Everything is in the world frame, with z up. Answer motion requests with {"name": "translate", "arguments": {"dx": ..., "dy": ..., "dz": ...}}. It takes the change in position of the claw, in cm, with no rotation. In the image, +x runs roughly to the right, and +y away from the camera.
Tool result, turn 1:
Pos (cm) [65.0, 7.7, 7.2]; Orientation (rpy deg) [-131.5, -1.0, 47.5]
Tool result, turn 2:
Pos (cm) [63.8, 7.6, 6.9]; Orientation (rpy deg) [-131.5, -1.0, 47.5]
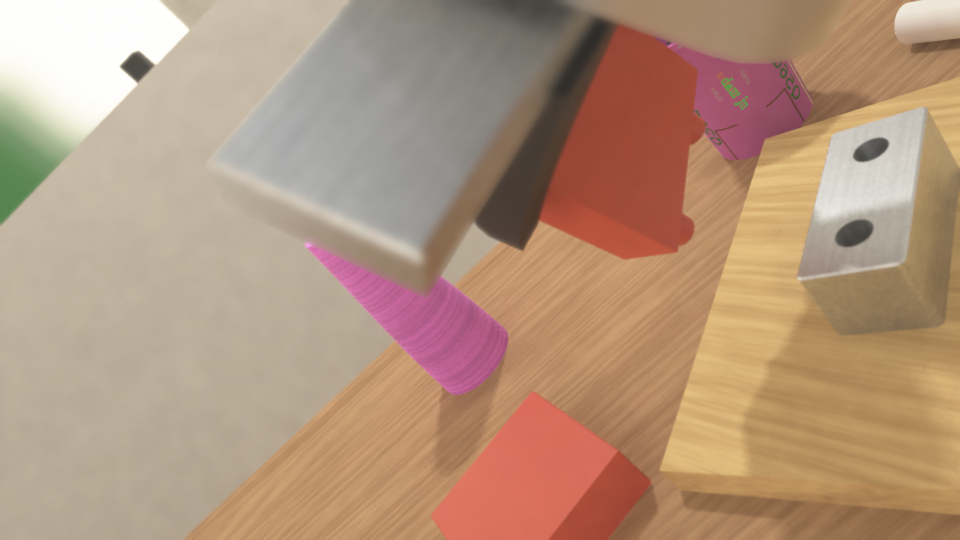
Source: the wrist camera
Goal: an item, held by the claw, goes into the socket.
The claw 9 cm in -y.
{"name": "translate", "arguments": {"dx": 0.0, "dy": -9.0, "dz": 0.0}}
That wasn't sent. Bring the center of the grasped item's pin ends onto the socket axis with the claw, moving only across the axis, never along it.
{"name": "translate", "arguments": {"dx": 2.4, "dy": -1.6, "dz": 0.0}}
